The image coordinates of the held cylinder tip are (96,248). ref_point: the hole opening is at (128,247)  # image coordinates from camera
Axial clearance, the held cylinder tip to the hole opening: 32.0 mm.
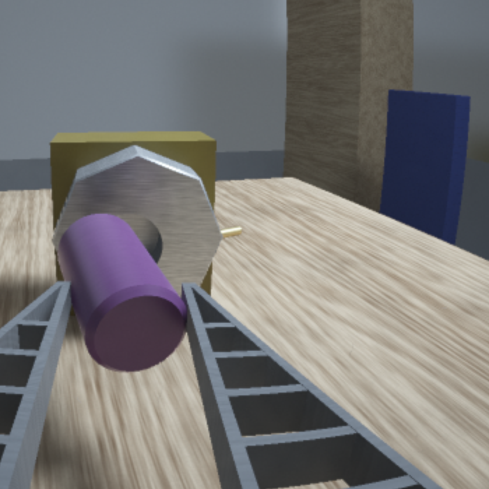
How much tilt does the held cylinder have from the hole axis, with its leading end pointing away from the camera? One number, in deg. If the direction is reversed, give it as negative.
-7
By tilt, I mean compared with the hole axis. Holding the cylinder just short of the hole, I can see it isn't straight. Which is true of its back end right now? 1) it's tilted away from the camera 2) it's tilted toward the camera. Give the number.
1
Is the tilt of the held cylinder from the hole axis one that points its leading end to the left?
yes
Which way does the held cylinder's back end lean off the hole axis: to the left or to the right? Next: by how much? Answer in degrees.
right, 12°
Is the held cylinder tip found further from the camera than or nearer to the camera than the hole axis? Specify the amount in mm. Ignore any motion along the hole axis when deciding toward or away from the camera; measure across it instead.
nearer, 11.6 mm
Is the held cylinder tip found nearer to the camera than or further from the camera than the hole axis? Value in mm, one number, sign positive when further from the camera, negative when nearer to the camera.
-11.6
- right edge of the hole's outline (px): (162,244)
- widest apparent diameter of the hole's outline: 69 px
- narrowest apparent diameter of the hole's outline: 65 px
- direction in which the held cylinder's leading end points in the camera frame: [-0.30, -0.28, 0.91]
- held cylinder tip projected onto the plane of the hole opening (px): (97,222)
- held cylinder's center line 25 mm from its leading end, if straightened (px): (96,277)
